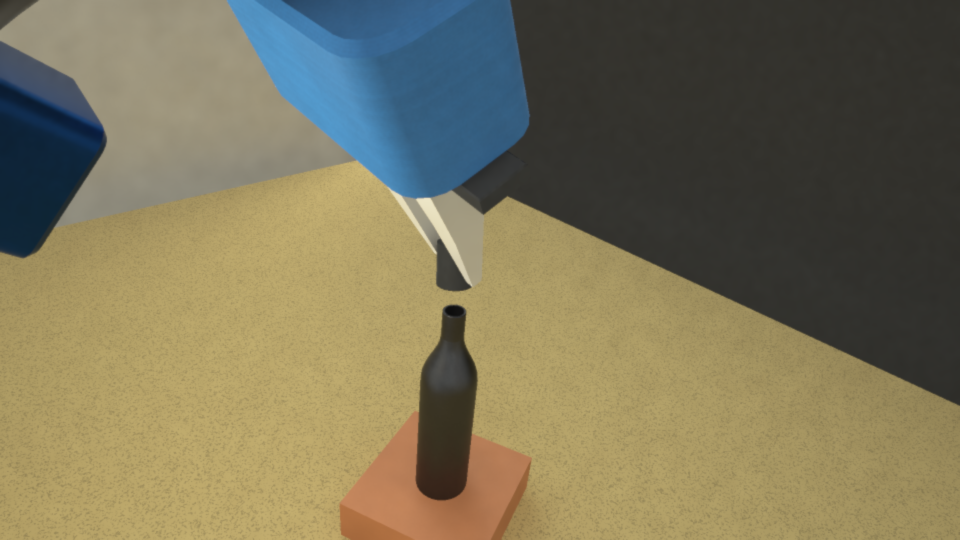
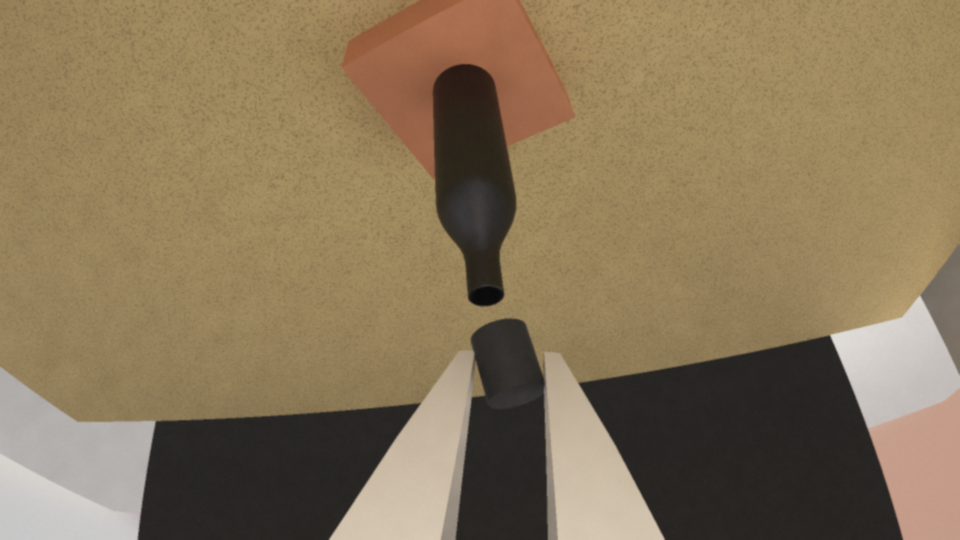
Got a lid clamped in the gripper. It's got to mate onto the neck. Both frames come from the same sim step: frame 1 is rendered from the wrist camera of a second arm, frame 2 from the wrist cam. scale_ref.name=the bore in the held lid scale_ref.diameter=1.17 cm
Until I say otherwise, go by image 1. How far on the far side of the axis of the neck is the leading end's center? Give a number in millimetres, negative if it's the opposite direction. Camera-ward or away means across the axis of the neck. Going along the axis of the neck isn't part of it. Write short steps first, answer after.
Image 1: leading end at (454,284), neck at (454,310)
Image 2: leading end at (498,332), neck at (486,296)
Let g be the gap along the axis, d the offset away from image 1's camera, and s the offset to the right in image 1
s ≈ -0.8 mm
In image 1 it looks 10.9 mm out along the axis: 0.83 g + 0.56 d = 10.9
In image 2 it looks 2.2 mm across the axis (right is positive): 0.74 d - 0.67 s = 2.2
Solving: g = 11.6 mm, d = 2.2 mm
=> +2.2

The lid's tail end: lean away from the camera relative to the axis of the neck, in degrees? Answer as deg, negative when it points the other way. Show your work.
If it were straight, the lid would be seen about 58° from end-on
It's seen about 68° from end-on
Its tail end leans 68 - 58 = 10° farther from the camera, so its leading end points closer to the camera
=> +10

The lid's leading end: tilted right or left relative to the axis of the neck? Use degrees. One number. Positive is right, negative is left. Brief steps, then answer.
Leading end at (454,284)
10 mm back along its center line: (455,262)
If it were straight, that would be at (456,263)
The difference has a component of 1.1 px left
At about 2.43 px/mm, that's 1.1 / 2.43 = 0.5 mm
Its tail end leans asin(0.5 / 10) = 3° that way, so its leading end points right
=> +3

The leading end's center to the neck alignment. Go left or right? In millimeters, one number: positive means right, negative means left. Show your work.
Leading end at (454,284), neck at (454,310)
Gap along the axis ≈ 11.6 mm
Pushed straight on, it lands at (452,307)
Its miss has a component of 1.8 px left
Scale that way ≈ 2.35 px/mm
Offset = 1.8 / 2.35 = 0.8 mm
=> +0.8
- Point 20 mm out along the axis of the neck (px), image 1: (457,270)
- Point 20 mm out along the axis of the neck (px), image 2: (492,359)
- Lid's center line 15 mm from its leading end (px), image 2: (513,383)
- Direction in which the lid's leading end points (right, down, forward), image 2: [-0.25, -0.81, 0.53]
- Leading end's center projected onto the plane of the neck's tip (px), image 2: (494,297)
